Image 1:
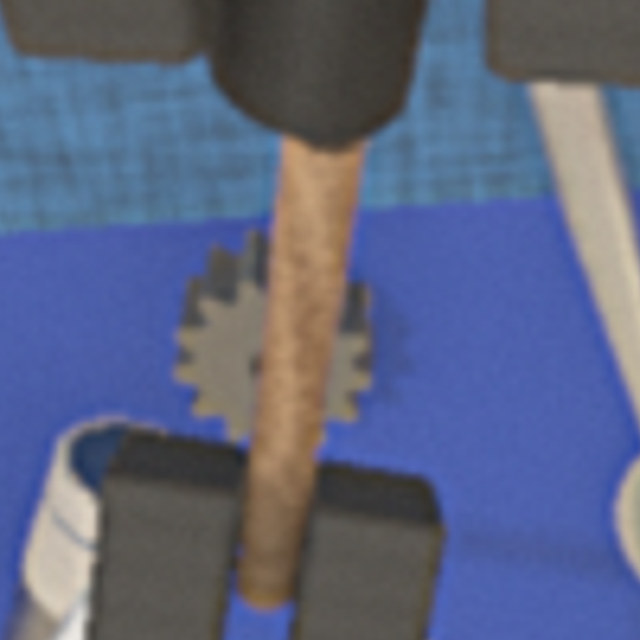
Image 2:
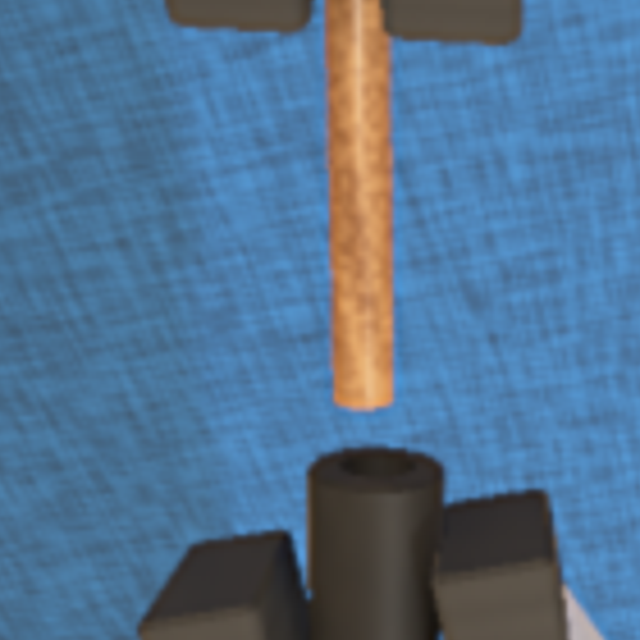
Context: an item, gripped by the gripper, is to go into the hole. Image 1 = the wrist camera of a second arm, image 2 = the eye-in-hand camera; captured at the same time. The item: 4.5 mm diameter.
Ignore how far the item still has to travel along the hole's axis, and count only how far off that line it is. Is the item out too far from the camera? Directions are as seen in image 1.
Yes
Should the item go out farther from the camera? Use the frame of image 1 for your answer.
No
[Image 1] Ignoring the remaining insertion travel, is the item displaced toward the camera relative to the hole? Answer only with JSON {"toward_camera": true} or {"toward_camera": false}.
{"toward_camera": false}
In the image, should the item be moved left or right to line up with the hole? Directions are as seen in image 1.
Left
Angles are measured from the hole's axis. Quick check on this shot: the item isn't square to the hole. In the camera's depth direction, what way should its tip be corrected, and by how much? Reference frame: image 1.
Toward the camera, 2°
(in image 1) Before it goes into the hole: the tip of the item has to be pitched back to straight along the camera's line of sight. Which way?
Toward the lens
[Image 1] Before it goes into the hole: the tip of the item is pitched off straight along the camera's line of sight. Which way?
Away from the lens
